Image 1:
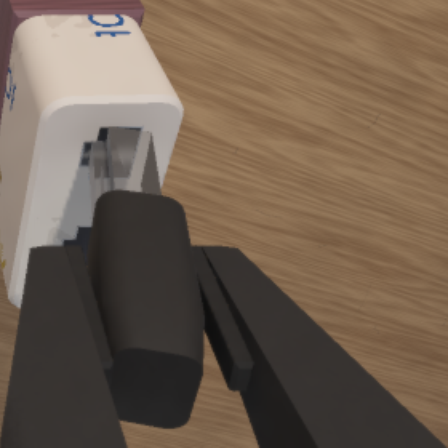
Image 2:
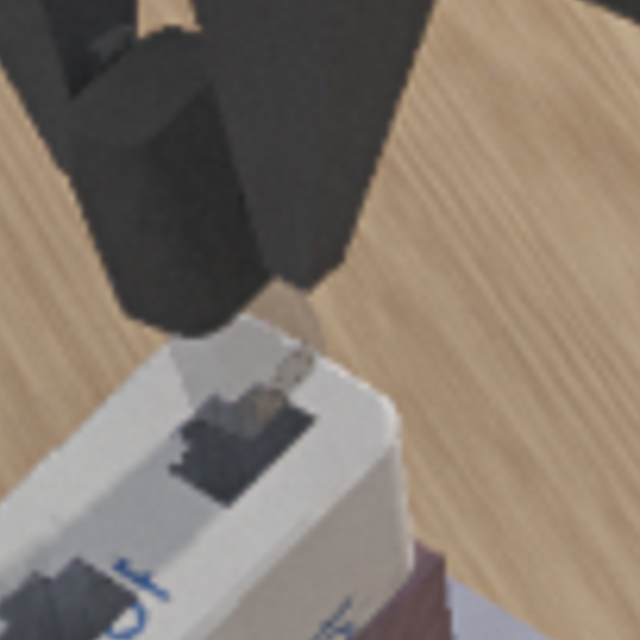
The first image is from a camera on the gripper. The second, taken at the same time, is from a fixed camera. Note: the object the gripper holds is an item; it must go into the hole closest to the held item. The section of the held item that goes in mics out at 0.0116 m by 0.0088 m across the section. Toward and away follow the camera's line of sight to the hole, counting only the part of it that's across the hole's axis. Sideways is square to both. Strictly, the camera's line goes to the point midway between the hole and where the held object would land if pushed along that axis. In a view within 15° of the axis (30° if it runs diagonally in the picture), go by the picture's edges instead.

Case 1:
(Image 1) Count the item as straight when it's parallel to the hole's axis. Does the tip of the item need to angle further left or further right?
Further left

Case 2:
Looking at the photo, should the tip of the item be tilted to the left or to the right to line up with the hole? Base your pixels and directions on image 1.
To the left.

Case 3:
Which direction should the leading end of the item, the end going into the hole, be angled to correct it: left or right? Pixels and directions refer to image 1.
left

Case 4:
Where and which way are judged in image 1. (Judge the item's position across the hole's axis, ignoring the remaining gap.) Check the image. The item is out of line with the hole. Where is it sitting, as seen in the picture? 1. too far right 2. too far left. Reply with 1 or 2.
1

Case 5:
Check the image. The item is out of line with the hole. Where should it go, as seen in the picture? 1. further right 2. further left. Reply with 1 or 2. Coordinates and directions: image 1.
2

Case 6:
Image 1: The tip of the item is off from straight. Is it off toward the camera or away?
away

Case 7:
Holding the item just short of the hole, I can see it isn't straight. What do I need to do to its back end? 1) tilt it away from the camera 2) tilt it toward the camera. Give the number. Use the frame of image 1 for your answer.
1

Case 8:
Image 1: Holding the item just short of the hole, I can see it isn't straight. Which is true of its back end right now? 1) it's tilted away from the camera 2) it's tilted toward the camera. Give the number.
2

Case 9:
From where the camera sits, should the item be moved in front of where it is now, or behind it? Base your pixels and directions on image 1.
behind

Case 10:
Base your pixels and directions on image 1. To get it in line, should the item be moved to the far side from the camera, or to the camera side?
To the far side from the camera, 3.7 mm.

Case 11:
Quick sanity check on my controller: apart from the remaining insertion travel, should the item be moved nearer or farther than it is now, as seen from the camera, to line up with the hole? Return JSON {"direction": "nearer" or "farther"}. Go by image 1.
{"direction": "farther"}
